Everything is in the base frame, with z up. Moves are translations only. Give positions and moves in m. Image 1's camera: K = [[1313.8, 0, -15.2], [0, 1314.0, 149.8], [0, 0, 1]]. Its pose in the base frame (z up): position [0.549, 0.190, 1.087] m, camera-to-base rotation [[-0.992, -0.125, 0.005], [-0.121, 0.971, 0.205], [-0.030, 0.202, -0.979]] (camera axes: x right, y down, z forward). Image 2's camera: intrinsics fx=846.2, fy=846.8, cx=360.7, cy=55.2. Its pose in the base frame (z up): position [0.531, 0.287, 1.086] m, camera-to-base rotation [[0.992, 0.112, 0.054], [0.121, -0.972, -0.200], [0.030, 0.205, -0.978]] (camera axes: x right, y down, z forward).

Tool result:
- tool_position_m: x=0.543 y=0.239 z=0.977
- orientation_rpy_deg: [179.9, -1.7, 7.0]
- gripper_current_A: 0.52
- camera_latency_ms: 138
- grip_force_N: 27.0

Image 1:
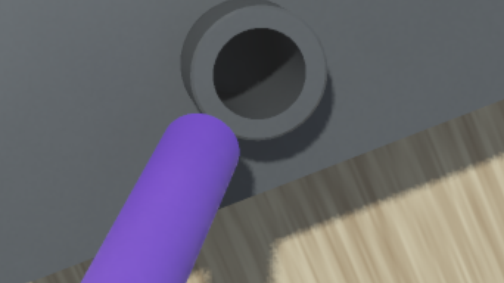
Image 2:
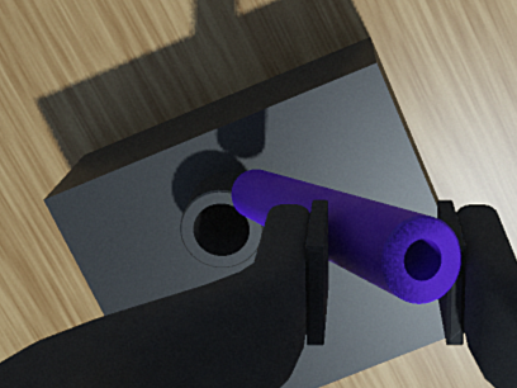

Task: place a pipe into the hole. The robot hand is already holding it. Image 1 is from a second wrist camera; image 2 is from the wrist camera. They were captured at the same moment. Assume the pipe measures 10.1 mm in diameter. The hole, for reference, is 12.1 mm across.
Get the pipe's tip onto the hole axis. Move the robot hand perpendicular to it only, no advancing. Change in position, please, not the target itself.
x=-0.007 y=-0.010 z=0.000
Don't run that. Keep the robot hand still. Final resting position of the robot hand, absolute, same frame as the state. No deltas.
x=0.543 y=0.239 z=0.977
